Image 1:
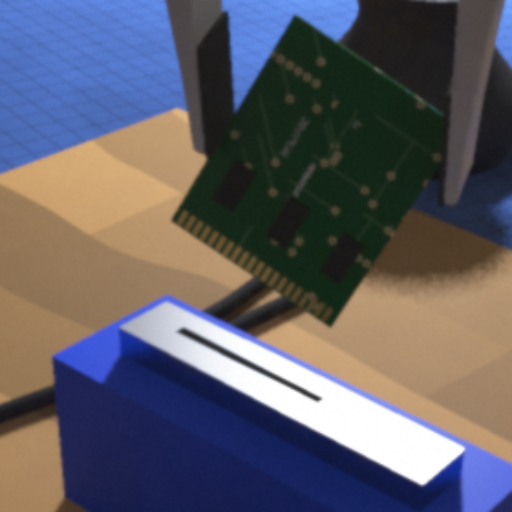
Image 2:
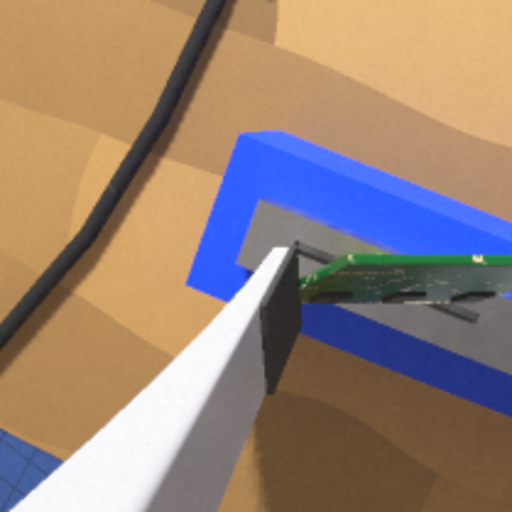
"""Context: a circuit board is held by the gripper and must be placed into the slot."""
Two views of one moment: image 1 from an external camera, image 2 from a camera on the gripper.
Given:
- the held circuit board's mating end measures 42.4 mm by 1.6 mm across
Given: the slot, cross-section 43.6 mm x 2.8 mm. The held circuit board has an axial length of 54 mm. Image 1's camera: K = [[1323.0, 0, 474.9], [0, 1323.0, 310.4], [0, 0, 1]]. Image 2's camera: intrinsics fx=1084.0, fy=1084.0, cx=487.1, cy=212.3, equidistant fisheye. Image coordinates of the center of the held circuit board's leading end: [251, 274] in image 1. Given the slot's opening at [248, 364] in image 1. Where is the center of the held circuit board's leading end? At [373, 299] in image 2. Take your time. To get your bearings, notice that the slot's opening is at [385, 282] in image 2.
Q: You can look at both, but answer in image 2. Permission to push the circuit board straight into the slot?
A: Not yet. Tilt the circuit board's back end 25.0° left and 15.4° down in the image, pivoting on its leading end. Roll it 21.7° clockwise, as seen from its back end. Then slide it straight in.
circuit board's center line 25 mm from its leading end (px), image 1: [309, 182]
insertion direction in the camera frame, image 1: [-0.10, 0.84, 0.53]
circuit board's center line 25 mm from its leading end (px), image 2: [416, 283]
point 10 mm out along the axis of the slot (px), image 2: [379, 290]
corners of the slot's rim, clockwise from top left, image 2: [295, 239], [479, 313], [475, 325], [291, 251]
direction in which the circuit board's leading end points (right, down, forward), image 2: [-0.40, 0.19, 0.90]
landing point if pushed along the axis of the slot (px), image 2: [387, 281]
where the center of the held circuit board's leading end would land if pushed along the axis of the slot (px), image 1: [250, 363]
